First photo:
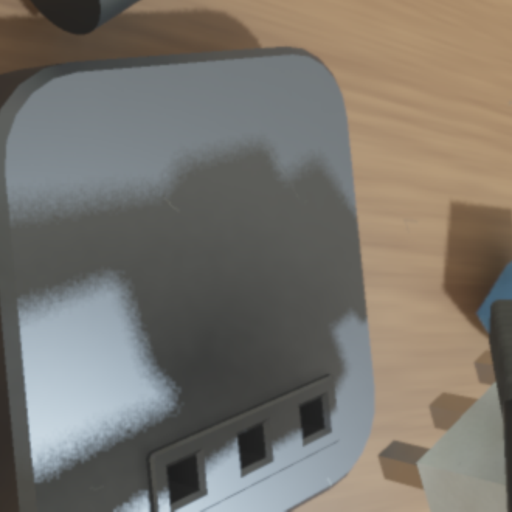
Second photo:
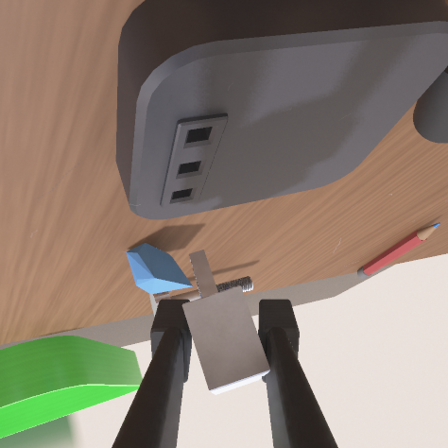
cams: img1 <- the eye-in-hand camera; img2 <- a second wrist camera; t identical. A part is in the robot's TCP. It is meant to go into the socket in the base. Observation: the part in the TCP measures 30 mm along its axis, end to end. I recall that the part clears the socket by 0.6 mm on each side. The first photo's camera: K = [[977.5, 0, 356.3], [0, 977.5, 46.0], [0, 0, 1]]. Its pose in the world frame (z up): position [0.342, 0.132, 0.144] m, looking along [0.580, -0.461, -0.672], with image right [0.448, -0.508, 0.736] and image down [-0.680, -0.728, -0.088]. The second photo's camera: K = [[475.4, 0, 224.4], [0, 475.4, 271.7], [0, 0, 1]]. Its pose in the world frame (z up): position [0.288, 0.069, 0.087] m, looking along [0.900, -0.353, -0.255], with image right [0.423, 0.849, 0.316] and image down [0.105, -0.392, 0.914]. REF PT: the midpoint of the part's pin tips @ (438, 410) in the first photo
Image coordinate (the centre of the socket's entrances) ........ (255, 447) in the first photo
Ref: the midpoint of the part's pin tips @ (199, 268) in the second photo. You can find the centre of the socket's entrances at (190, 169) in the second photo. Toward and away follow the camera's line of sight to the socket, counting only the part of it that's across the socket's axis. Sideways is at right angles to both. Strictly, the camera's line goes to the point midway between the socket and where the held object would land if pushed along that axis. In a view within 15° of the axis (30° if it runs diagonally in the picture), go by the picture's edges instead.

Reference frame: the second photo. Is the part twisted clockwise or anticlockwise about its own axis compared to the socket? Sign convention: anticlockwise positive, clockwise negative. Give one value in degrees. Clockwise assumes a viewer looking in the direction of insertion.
14
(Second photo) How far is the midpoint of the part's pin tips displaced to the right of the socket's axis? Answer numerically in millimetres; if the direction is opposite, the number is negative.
-5.5
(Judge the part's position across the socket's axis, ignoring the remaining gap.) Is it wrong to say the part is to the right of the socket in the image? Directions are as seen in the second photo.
Yes
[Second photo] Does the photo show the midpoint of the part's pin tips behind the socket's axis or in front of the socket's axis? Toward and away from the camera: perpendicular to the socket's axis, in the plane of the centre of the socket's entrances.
behind
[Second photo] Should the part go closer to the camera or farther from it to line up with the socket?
Closer
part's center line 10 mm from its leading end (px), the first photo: (496, 421)
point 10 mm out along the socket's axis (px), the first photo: (305, 461)
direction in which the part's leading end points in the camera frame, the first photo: [-0.74, 0.09, 0.67]
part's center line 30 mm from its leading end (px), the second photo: (237, 383)
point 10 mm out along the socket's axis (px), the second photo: (204, 209)
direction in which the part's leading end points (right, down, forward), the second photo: [-0.32, -0.91, 0.25]
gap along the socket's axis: 16.1 mm
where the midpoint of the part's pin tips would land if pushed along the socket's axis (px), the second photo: (181, 212)
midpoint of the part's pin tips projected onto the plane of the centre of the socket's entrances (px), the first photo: (357, 393)
